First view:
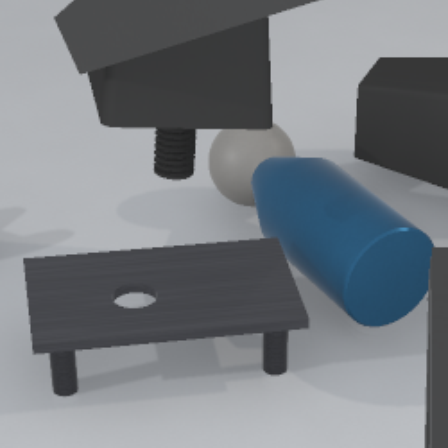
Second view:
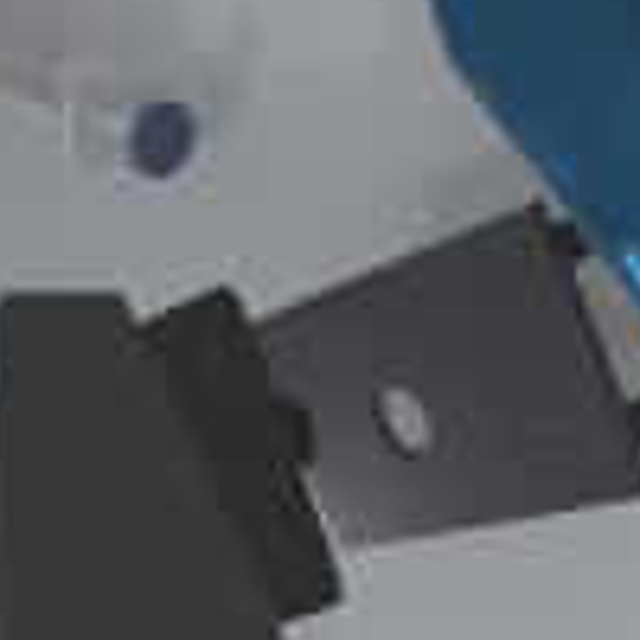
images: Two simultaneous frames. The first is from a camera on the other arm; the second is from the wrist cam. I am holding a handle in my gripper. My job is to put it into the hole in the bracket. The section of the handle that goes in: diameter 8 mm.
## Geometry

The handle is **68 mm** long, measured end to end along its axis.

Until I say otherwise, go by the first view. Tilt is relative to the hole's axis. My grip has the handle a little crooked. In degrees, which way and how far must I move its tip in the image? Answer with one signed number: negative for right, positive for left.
-5°

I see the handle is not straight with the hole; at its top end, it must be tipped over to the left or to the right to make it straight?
It must be tipped to the left.

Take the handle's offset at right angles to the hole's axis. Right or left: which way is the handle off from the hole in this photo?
It's off to the right.

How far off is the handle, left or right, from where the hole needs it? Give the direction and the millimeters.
8.5 mm right

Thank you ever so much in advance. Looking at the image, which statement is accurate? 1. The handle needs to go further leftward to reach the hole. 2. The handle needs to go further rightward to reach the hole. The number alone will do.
1

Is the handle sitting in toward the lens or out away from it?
out

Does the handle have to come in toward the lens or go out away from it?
in

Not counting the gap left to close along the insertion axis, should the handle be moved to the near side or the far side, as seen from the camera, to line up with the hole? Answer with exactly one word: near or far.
near

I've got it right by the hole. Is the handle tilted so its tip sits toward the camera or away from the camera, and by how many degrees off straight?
Tip toward the camera, 5°
